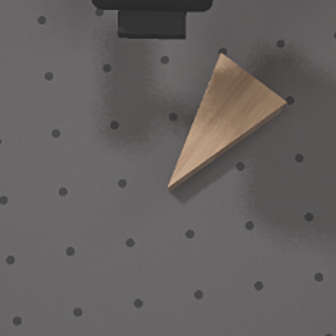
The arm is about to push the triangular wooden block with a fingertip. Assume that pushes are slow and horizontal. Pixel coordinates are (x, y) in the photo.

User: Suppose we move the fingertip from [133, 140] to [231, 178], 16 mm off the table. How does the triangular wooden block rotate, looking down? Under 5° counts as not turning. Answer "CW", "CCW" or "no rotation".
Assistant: CCW
